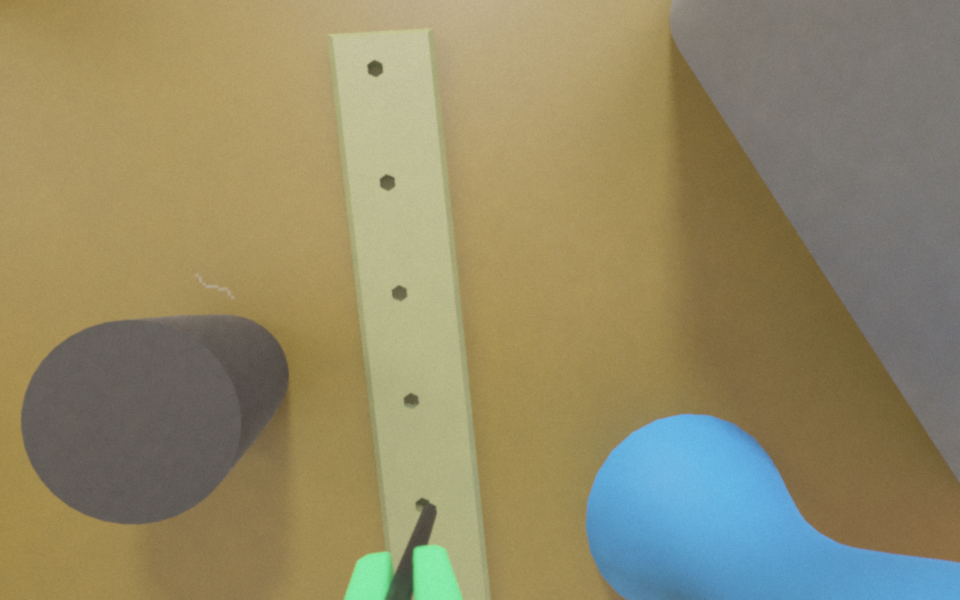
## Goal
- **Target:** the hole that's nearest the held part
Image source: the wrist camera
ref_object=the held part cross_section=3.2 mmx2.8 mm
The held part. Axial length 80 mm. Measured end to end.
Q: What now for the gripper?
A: Swing the held part's back end 5° right and 13° away from the camera, pivoting on its tip. Shift the held part 0.0018 m left and 0.0070 m away from the camera. Then slide it straight in.
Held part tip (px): [430, 510]
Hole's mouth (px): [422, 505]
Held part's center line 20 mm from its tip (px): [420, 536]
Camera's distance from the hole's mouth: 13.9 cm
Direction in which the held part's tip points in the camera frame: [-0.01, 0.17, 0.99]
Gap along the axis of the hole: 0.0174 m
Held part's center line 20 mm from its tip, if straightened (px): [429, 563]
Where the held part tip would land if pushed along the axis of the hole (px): [430, 477]
